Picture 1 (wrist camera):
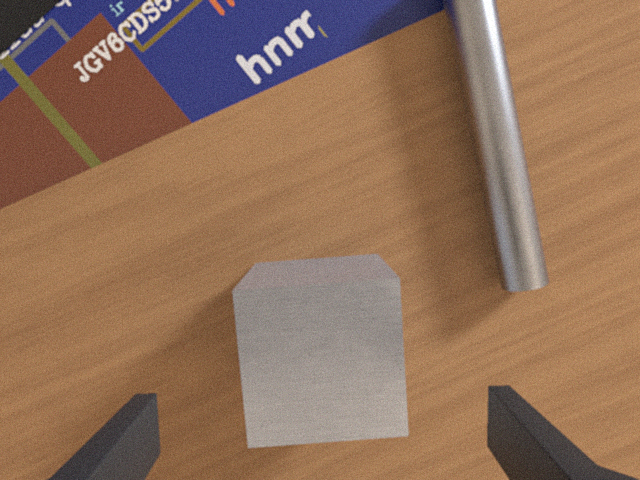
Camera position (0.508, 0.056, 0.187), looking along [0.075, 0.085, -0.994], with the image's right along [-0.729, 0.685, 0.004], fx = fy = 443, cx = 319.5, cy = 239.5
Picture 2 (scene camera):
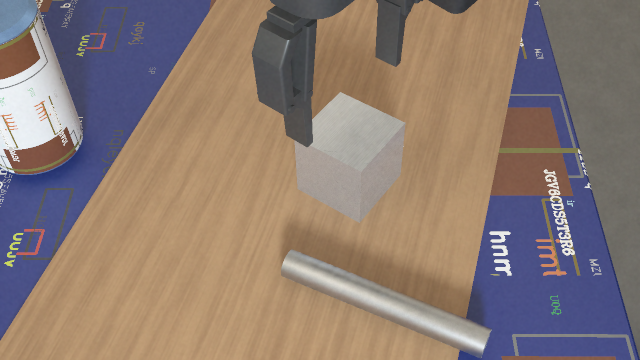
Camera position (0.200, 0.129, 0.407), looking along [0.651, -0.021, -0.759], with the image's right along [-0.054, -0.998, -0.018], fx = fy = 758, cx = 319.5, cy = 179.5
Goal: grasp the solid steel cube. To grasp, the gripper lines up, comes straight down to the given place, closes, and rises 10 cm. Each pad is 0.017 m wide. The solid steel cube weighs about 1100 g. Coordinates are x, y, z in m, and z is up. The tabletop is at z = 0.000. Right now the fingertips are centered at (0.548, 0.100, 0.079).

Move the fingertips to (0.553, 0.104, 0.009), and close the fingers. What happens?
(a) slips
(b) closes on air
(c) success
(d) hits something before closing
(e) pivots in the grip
c

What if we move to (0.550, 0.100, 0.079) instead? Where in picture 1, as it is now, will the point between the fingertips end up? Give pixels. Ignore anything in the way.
(316, 427)

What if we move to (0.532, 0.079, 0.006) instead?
(313, 269)

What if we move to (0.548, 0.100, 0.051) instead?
(320, 373)
